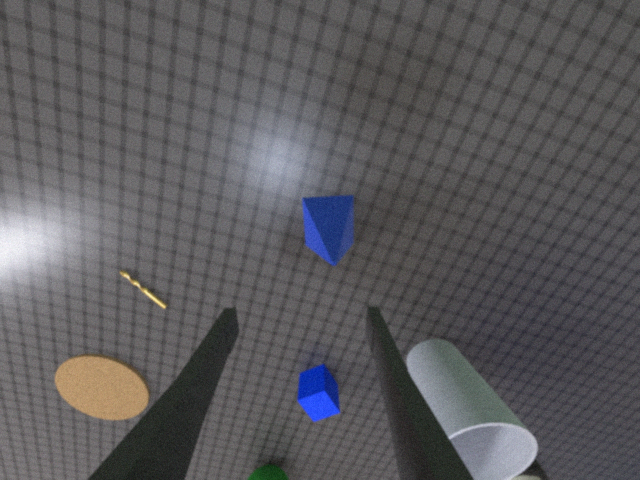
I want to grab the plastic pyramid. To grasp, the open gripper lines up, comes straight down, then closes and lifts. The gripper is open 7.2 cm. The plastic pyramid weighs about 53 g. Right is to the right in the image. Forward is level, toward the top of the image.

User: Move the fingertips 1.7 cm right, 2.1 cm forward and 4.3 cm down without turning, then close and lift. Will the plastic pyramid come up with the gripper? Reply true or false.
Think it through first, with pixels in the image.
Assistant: Open fingertips: (277, 254) and (382, 253)
Their height above the table: 5.9 cm
Way in: clear.
The fingers overlap it by 2.5 cm from their tips.
Width at the pads: 1.4 cm
Once gripped, the pads press on it about 15° from head-on.
Weight: about 53 g
Center of mass: (329, 229), 0.2 cm horizontally from the middle of where it's gripped
The pads can hold that.
Answer: true

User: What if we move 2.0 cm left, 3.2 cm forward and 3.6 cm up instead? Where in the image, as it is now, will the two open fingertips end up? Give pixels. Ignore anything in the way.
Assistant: (149, 312) and (335, 310)

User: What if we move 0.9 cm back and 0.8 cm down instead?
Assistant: (243, 324) and (362, 322)
